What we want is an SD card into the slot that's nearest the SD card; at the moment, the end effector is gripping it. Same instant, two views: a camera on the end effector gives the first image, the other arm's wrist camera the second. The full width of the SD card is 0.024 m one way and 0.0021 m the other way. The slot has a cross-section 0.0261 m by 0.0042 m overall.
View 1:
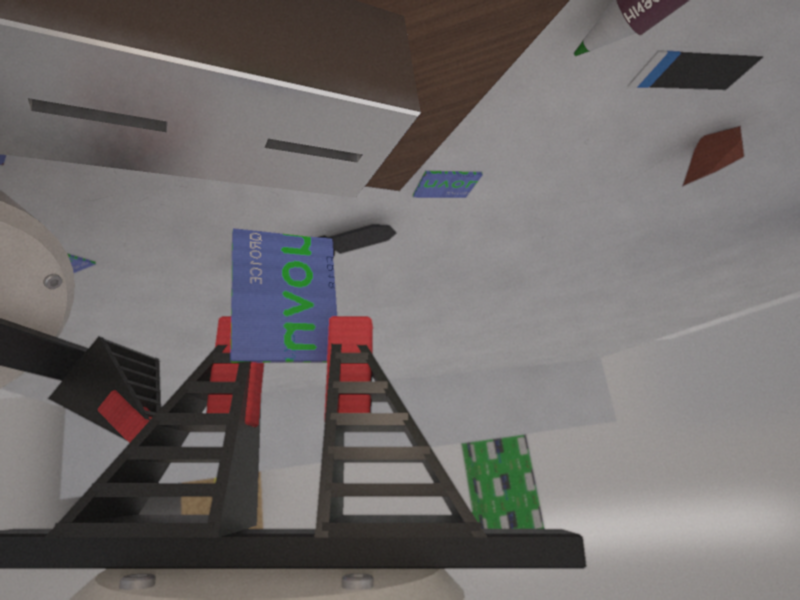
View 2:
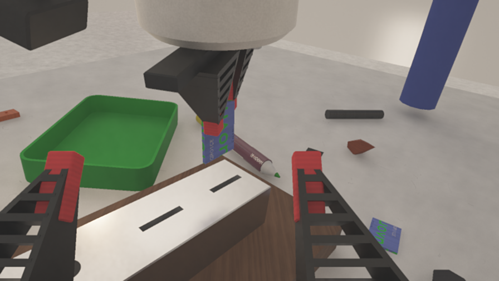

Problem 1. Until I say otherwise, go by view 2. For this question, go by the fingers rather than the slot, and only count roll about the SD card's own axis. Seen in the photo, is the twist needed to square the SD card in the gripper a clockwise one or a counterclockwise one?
It's a counterclockwise twist.
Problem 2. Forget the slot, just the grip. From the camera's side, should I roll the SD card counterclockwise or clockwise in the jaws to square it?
counterclockwise
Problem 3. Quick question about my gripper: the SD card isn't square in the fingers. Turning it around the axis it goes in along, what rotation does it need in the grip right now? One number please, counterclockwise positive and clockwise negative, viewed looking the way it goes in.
24°
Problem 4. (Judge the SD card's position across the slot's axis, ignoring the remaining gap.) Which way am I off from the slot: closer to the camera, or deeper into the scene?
Closer to the camera.
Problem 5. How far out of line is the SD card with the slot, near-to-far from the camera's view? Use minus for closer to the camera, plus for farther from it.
-8 mm
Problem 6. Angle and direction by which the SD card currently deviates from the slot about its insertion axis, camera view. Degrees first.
2° counterclockwise
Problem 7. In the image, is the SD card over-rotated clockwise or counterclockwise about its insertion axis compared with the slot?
counterclockwise
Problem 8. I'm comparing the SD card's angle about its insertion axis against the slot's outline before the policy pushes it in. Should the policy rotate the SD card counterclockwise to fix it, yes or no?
No.
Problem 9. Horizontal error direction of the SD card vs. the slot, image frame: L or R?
L
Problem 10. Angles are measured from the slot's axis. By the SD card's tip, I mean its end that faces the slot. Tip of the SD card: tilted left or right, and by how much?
Right by 4°
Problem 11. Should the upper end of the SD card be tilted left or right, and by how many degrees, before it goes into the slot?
Right, 4 degrees
